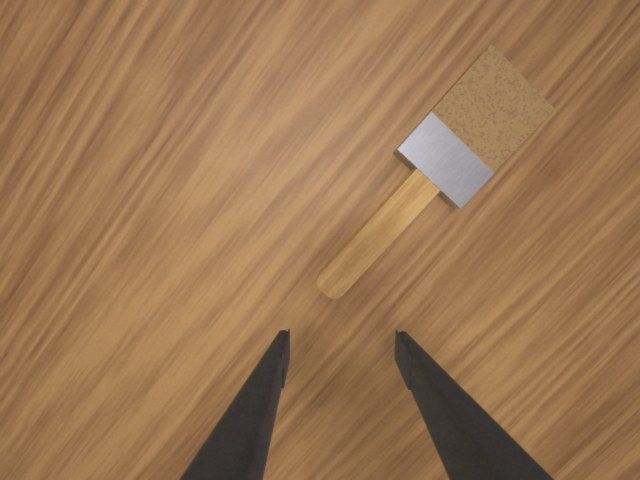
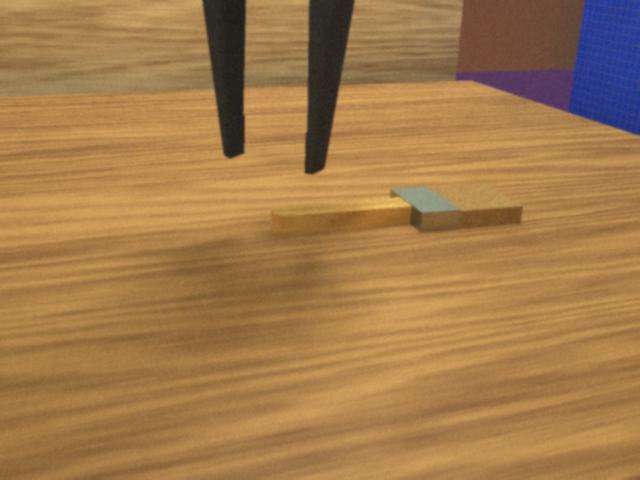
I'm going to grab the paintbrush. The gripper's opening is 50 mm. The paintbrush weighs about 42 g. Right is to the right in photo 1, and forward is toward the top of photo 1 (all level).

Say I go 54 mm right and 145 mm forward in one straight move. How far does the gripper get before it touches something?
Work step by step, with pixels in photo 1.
Path of the gripper's tip: (342, 344) to (478, 8)
Height above the table: 46 mm to 46 mm
Nothing is in the way.
Answer: All the way
